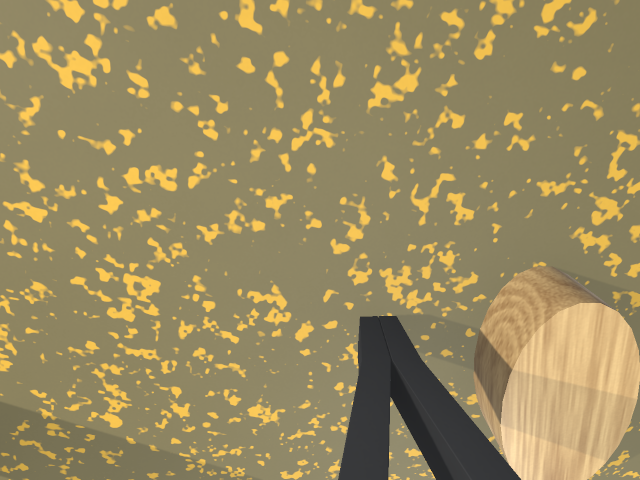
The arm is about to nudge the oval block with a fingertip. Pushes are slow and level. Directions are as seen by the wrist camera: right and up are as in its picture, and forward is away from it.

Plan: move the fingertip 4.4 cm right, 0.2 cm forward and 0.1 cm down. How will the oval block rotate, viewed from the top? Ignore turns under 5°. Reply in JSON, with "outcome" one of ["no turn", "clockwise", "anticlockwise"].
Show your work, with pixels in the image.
The push goes from (376, 331) to (531, 334).
In the image, it goes mostly right.
The center of mass is at (548, 388). Projected to the push's height, it's at (542, 381).
The push's line passes above the center of mass.
Pushing right, above the center of mass, turns it clockwise.
Answer: {"outcome": "clockwise"}

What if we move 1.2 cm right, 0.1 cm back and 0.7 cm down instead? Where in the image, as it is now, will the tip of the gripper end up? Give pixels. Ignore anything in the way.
(421, 359)

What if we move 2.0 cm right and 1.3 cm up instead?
(450, 285)
